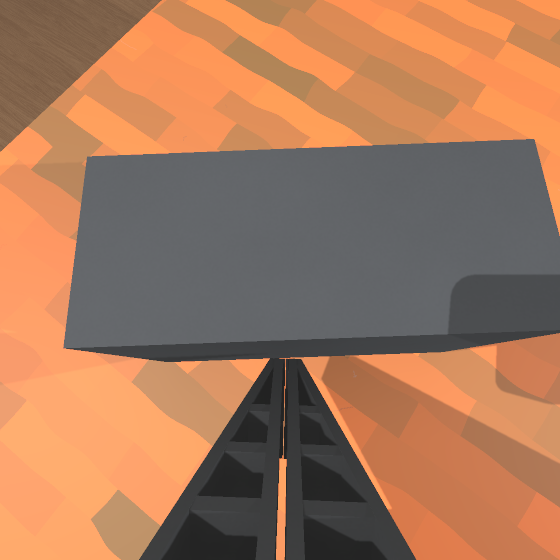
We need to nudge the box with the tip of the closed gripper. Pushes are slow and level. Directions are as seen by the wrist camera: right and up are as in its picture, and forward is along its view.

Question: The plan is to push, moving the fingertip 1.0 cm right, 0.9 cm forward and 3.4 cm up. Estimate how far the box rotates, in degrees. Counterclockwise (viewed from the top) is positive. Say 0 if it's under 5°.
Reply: 0

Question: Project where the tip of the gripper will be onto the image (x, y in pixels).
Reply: (311, 276)

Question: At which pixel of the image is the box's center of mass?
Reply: (306, 277)

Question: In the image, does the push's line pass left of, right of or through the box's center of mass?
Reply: Through it

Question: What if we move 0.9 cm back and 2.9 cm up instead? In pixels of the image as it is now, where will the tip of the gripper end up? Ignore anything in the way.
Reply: (285, 289)

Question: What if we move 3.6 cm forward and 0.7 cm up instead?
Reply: (284, 336)
